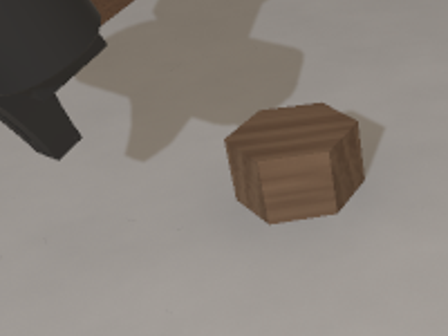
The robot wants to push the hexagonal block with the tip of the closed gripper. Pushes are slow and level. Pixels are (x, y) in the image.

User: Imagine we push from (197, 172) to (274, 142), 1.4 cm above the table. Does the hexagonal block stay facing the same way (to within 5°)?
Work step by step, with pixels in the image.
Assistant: In the image, it goes mostly right.
The center of mass is at (297, 160).
The push's line passes above the center of mass.
Pushing right, above the center of mass, turns it clockwise.
Answer: No.
